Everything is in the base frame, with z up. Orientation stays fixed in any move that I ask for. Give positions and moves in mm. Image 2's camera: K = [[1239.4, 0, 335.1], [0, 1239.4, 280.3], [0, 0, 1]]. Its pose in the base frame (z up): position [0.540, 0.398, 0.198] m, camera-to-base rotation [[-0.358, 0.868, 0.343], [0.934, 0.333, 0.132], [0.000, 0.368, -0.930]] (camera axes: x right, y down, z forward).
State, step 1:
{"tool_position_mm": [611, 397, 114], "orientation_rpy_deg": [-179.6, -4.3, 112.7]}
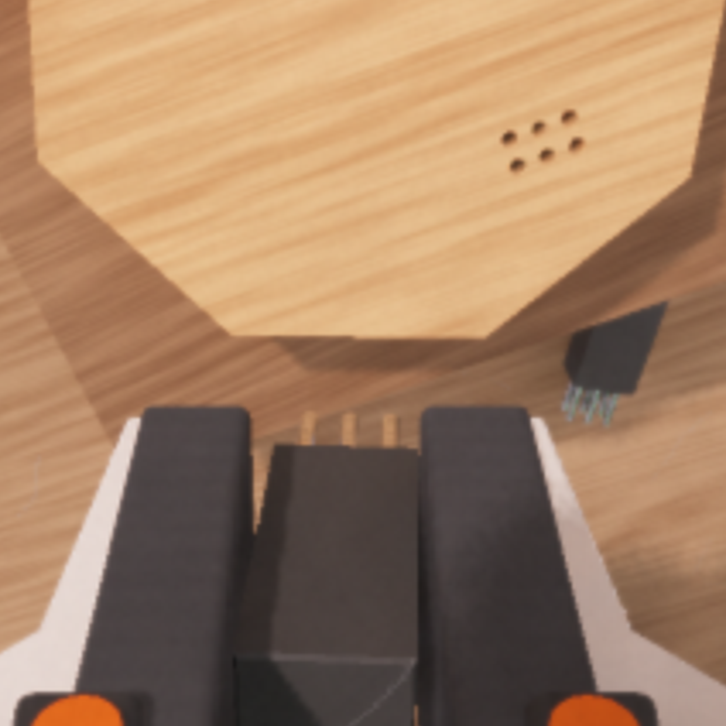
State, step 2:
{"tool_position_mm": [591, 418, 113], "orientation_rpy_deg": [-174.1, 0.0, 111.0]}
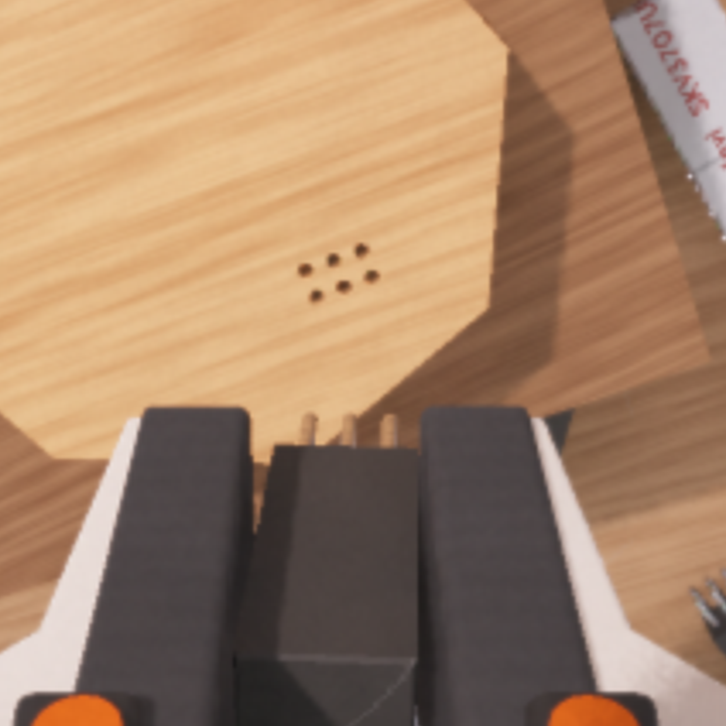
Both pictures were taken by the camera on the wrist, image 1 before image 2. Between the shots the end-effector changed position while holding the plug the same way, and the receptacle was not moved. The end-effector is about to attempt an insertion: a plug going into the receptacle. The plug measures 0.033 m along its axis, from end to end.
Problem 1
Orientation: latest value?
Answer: [-174.1, 0.0, 111.0]
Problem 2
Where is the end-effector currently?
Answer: [591, 418, 113]
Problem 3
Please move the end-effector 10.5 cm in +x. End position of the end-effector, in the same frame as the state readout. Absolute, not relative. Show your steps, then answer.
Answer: Now at [591, 418, 113]
Move by [105, 0, 0]
x: 591 + 105 = 696
y: 418 + 0 = 418
z: 113 + 0 = 113
Answer: [696, 418, 113]
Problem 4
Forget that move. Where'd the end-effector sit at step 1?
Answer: [611, 397, 114]
